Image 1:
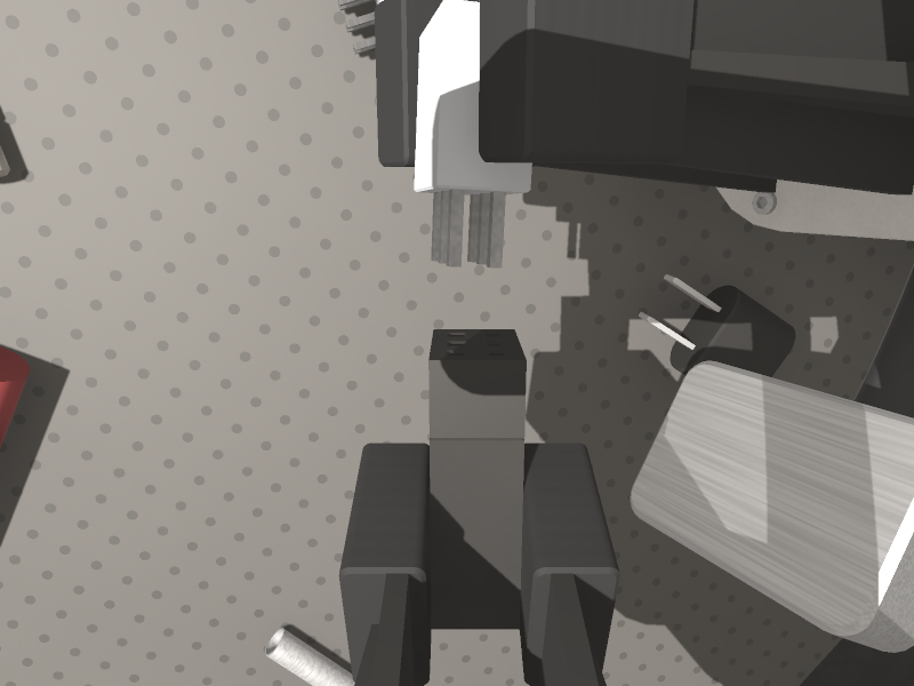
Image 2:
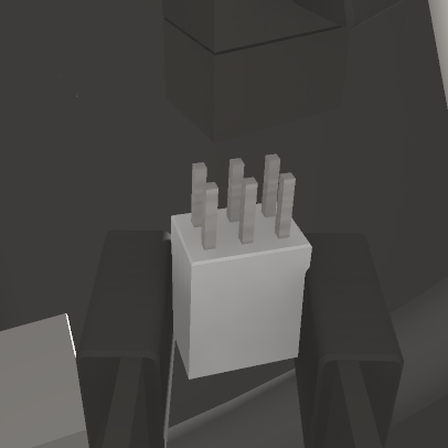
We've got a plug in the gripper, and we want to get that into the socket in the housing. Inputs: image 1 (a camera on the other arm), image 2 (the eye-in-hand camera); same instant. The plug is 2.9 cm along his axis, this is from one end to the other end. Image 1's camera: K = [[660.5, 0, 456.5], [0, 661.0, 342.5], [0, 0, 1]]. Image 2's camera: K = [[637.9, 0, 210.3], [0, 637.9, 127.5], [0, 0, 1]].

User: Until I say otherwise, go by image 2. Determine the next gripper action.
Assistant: Swing the plug's back end 4 degrees further from the camera, pivoting on its tip. Roll it 13 degrees clockwise, as seen from its back end. Shift the plug 0.8 mm to the right and 1.3 mm nearer to the camera. Then push it straight in.

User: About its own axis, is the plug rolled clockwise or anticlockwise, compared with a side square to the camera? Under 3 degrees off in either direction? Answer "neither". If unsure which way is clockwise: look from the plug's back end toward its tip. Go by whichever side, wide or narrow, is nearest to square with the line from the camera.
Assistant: clockwise

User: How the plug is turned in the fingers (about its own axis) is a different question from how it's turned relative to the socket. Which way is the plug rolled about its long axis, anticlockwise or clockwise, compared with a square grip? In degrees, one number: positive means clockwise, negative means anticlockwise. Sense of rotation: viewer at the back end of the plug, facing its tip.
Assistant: 17
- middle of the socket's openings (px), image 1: [475, 343]
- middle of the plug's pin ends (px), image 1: [464, 263]
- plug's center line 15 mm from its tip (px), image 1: [469, 143]
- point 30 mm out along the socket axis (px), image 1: [477, 104]
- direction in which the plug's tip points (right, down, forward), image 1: [-0.04, 0.98, 0.18]
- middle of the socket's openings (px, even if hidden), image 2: [252, 102]
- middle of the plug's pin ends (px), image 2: [243, 170]
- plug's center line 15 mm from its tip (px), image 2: [237, 265]
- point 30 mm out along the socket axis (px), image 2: [245, 290]
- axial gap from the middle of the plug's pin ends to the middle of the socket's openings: 10.6 mm
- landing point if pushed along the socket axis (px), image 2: [245, 97]
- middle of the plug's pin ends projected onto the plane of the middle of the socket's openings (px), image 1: [464, 343]

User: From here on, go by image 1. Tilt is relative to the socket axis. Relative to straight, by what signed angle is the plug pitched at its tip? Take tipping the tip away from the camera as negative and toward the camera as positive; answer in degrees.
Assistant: +3°

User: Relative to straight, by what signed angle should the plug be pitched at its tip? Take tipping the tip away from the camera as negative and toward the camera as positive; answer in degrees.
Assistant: -3°

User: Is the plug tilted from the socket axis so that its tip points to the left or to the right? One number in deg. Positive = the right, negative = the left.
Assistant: -2

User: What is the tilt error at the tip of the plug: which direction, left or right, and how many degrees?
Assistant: Left, 2°
